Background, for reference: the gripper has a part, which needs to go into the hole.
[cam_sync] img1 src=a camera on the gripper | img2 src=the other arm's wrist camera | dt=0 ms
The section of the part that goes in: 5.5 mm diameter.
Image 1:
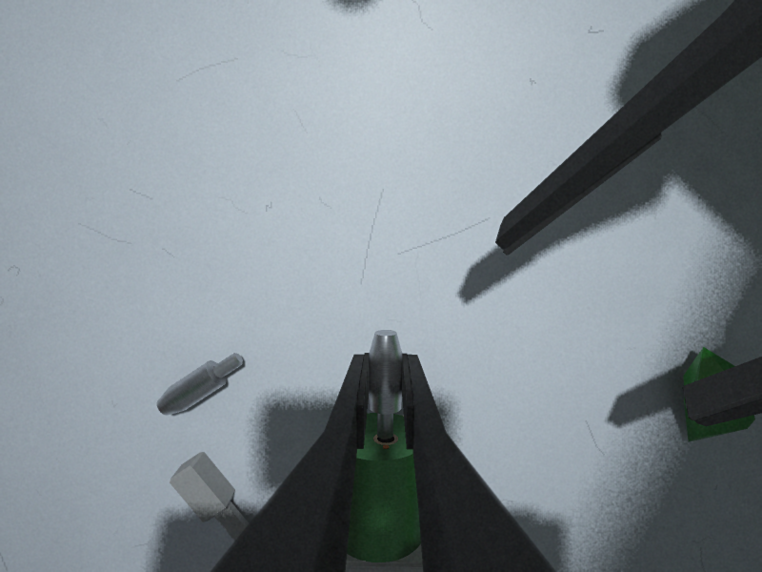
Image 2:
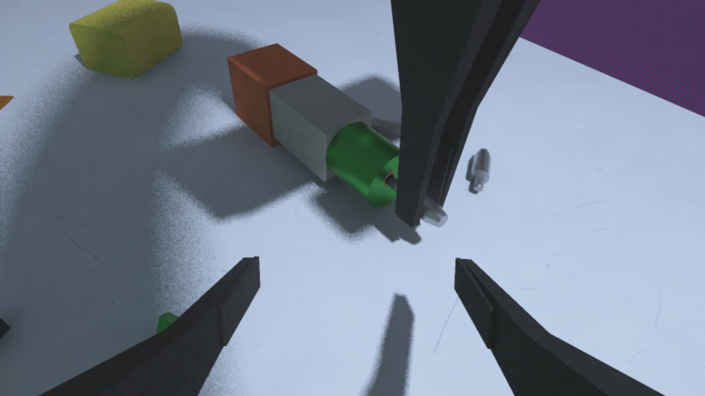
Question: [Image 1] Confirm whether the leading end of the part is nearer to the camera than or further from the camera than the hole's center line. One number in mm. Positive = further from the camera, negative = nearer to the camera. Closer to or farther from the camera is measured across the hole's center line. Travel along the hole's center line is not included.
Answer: 1
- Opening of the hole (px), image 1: (385, 438)
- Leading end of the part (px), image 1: (385, 437)
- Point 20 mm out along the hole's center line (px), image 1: (386, 382)
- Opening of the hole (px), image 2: (389, 179)
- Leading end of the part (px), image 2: (390, 180)
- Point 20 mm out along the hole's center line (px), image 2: (417, 200)
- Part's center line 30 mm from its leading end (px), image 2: (432, 213)
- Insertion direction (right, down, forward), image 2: [-0.63, -0.55, 0.54]
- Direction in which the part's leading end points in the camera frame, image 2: [-0.63, -0.55, 0.54]
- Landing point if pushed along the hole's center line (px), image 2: (389, 180)
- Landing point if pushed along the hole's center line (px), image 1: (385, 437)
